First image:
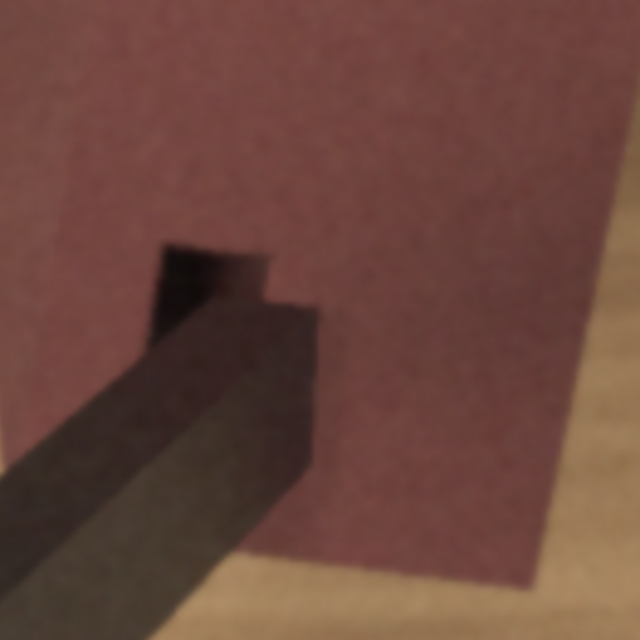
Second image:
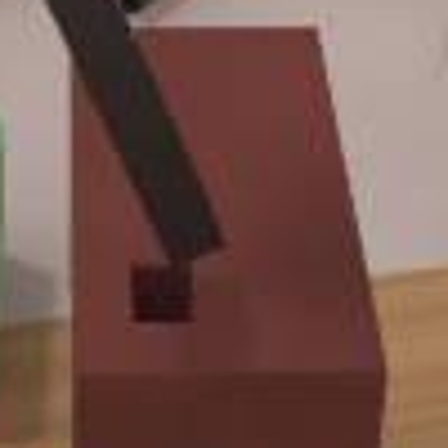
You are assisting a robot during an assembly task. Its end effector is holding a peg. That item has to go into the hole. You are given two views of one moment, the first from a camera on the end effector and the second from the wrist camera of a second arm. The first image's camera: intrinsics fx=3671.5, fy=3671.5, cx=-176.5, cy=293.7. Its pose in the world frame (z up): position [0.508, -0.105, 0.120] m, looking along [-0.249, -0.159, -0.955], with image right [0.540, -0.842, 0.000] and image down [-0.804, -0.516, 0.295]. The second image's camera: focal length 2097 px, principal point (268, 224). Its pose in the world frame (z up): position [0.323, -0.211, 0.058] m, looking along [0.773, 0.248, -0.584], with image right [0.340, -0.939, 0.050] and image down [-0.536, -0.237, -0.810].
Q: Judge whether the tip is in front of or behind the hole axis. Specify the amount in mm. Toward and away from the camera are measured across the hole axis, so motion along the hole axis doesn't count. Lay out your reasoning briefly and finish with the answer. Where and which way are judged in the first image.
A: The first image: tip at (263, 380), hole at (204, 330)
The second image: tip at (190, 233), hole at (163, 291)
Let g be the gap along the axis, d the offset away from the first image's camera, and s the offset to the right in the first image
s ≈ 2.0 mm
In the first image it looks 3.3 mm out along the axis: 0.32 g + 0.95 d - 0.02 s = 3.3
In the second image it looks 5.5 mm out along the axis: 0.79 g - 0.52 d + 0.32 s = 5.5
Solving: g = 6.9 mm, d = 1.2 mm
So: Behind, 1.2 mm
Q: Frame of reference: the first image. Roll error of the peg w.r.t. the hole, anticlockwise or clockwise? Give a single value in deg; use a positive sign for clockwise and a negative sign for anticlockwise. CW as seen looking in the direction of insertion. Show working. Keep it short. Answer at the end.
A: Across its tip, its midline runs from (212, 375) to (315, 386)
Matched to the hole, that would run from (212, 368) to (315, 393)
So it's rolled about 8° anticlockwise
So: -8
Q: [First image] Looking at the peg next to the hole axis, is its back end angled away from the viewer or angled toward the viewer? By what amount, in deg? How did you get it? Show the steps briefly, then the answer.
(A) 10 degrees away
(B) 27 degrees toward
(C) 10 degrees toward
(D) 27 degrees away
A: Tip at (263, 380)
30 mm back along its center line: (83, 551)
If it were straight, that would be at (343, 604)
The difference has a component of 112.2 px toward the viewer
At about 21.65 px/mm, that's 112.2 / 21.65 = 5.2 mm
Its back end leans asin(5.2 / 30) = 10° that way, so its tip points away from the viewer
So: C
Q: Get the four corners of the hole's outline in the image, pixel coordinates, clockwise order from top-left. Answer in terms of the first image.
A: (164, 245), (272, 259), (244, 415), (137, 401)
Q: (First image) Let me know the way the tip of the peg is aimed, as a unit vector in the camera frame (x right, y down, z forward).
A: [0.37, -0.22, 0.90]
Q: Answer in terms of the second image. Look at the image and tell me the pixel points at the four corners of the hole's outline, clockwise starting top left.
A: (132, 264), (191, 263), (196, 319), (135, 320)
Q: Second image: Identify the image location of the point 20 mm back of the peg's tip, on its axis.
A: (111, 61)
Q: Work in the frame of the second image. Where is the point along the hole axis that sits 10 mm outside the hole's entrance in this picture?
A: (165, 205)
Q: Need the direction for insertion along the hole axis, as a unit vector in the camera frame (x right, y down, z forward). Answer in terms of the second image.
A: [-0.05, 0.81, 0.58]
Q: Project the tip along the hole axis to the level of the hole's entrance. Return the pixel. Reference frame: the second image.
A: (188, 292)
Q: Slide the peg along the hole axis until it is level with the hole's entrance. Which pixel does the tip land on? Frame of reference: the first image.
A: (248, 339)
